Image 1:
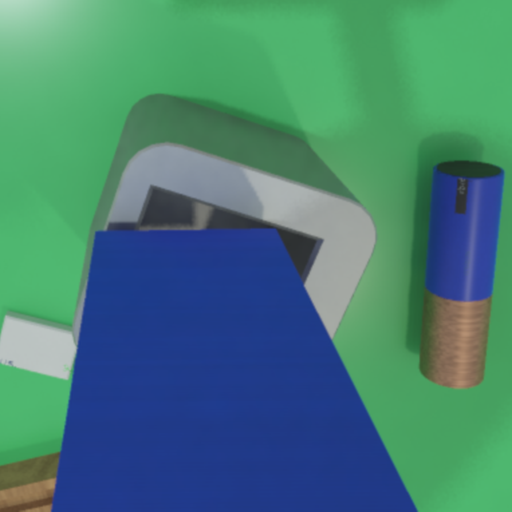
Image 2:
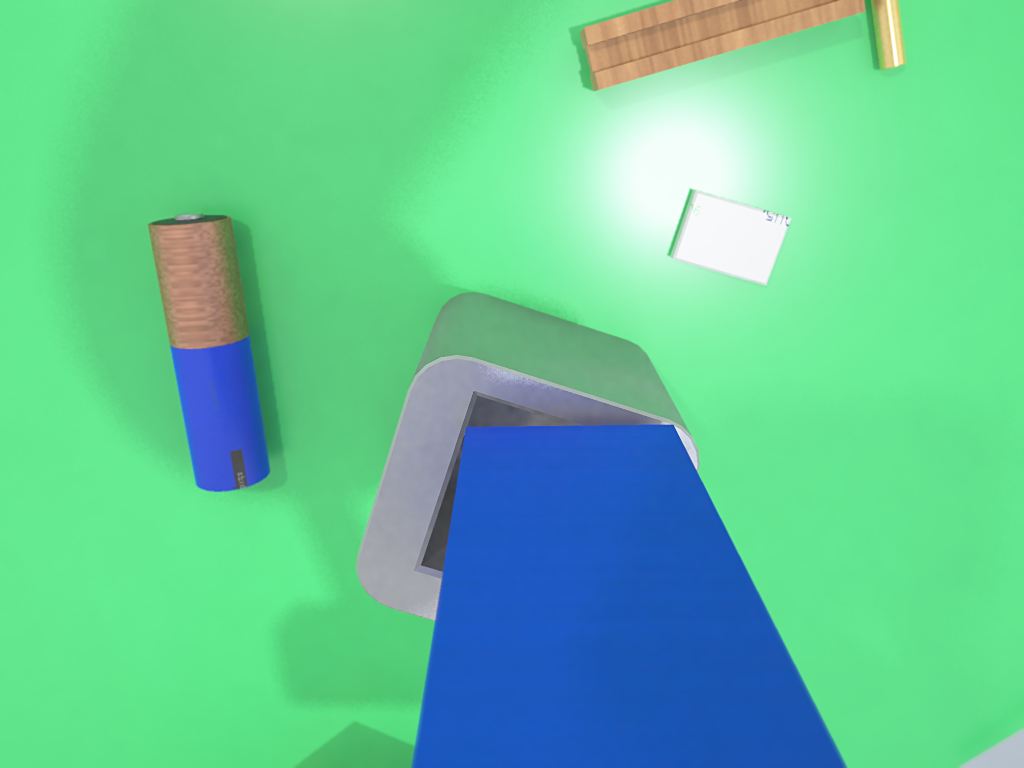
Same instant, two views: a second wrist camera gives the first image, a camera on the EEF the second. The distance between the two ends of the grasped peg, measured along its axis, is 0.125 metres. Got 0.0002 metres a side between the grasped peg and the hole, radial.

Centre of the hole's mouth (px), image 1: (206, 292)
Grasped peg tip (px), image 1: (185, 310)
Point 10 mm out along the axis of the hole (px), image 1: (211, 312)
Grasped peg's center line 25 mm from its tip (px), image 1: (193, 374)
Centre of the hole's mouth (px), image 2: (540, 513)
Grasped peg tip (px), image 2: (569, 519)
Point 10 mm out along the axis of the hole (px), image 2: (542, 538)
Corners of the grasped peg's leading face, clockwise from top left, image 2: (466, 427), (673, 424), (665, 605), (472, 607)
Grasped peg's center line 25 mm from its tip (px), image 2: (578, 591)
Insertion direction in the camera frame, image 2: [0.00, -0.30, 0.95]
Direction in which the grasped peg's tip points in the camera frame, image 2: [0.00, -0.30, 0.95]
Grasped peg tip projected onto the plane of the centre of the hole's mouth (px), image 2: (567, 505)
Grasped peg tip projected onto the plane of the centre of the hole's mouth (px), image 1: (183, 298)
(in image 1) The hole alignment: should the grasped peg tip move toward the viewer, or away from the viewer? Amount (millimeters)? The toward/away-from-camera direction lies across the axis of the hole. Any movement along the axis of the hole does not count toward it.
Toward, 0.8 mm
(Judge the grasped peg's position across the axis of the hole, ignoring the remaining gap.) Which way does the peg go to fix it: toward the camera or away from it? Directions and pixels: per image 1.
Toward the camera, 0.8 mm.
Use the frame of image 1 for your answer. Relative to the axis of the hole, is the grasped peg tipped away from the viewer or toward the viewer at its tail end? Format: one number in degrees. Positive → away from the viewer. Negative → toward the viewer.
0
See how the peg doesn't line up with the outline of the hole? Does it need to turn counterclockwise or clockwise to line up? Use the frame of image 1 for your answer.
clockwise
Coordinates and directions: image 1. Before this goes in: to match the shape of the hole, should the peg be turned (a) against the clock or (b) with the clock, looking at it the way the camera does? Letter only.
b
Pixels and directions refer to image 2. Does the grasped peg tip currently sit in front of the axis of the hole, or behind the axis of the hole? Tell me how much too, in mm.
In front, 1.2 mm
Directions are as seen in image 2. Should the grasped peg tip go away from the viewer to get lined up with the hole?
Yes
